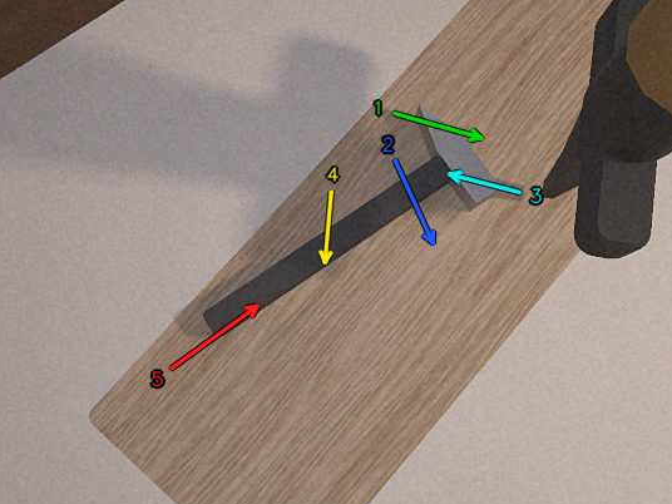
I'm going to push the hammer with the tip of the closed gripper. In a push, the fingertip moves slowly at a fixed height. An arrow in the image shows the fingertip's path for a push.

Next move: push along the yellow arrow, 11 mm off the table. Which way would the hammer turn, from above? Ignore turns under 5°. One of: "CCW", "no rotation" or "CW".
CCW
